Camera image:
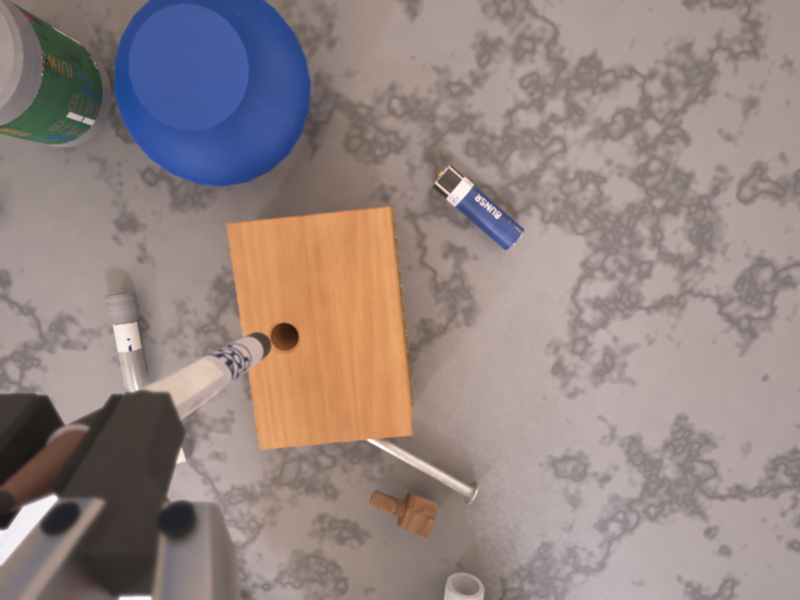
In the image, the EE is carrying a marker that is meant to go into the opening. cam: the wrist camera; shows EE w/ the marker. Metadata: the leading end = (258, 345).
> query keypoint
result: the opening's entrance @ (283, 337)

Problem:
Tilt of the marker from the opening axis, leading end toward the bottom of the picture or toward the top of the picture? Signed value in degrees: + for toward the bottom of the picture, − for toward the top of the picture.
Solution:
+4
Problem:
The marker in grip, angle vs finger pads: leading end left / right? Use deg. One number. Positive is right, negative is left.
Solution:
-1
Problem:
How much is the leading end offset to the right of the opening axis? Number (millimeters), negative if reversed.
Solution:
-6.1
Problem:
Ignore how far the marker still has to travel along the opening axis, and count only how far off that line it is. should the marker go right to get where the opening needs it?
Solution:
yes
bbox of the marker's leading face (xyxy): [246, 334, 269, 356]
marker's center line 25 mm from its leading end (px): (239, 357)
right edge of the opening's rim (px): (298, 337)
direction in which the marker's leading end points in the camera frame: [-0.02, -0.07, 1.00]
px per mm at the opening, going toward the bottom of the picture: 2.2
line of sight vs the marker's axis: 18 degrees
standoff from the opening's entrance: 18.8 mm
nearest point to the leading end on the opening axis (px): (272, 347)
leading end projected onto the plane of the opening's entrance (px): (270, 335)
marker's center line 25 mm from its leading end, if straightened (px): (237, 361)
